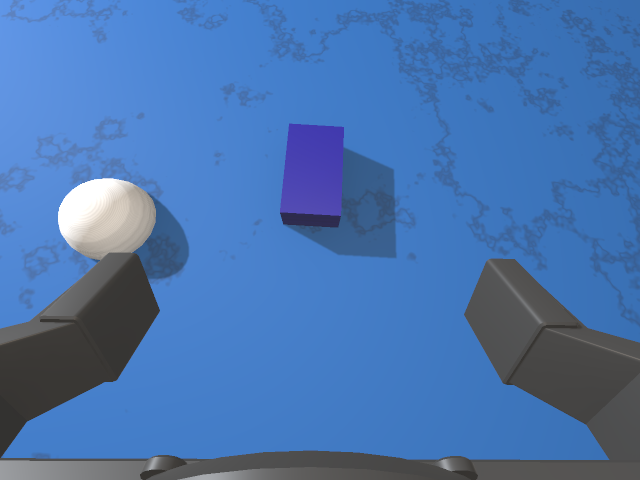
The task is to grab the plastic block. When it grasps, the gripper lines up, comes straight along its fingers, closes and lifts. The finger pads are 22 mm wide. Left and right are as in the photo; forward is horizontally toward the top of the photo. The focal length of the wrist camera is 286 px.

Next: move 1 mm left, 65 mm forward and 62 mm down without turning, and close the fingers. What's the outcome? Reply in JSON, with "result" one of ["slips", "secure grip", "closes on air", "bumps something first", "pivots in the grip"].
{"result": "secure grip"}
